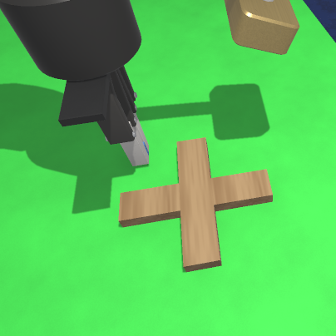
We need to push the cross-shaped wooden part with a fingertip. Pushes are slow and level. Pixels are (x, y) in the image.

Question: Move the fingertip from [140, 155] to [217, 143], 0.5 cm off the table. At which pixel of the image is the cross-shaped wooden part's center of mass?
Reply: [197, 197]

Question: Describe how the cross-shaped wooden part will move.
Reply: It slides, and turns clockwise by about 30° (seen from above).
